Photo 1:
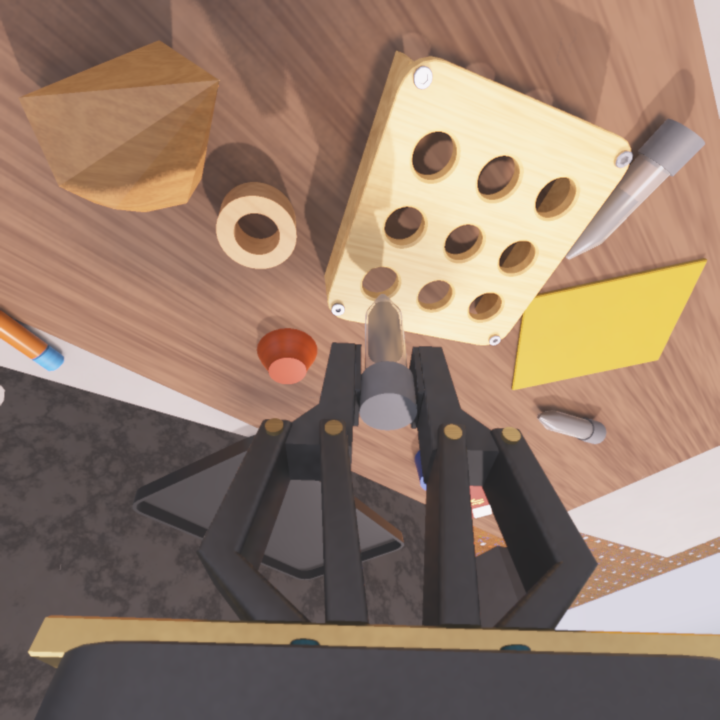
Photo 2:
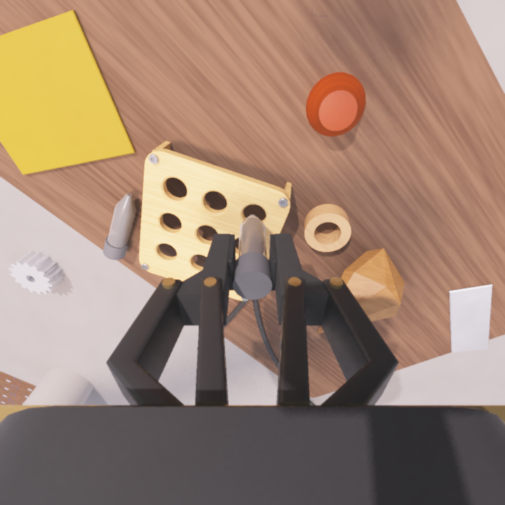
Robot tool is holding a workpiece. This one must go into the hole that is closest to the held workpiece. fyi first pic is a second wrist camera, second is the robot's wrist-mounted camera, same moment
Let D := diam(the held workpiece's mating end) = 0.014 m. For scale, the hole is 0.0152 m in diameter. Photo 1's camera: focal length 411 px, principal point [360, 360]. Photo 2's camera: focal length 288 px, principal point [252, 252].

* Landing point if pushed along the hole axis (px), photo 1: [380, 289]
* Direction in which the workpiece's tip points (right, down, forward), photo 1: [0.01, -0.68, 0.73]
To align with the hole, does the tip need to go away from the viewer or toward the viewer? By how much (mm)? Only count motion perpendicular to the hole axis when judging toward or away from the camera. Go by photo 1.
2.4 mm toward
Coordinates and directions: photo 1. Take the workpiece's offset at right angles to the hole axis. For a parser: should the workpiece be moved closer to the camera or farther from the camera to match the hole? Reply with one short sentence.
It should be moved closer to the camera.
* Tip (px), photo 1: [382, 297]
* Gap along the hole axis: 5.6 mm
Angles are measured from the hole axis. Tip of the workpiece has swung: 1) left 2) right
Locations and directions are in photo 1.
2
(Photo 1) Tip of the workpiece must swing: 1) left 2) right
1
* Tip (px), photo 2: [252, 217]
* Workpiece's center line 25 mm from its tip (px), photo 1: [384, 337]
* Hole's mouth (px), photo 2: [253, 216]
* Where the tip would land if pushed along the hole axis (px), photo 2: [253, 212]
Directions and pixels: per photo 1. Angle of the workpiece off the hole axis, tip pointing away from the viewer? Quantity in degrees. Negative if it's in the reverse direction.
+3
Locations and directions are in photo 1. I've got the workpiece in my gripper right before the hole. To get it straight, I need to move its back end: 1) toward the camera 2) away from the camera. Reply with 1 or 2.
2
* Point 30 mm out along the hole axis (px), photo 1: [394, 332]
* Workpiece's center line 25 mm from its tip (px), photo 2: [252, 240]
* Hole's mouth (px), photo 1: [380, 284]
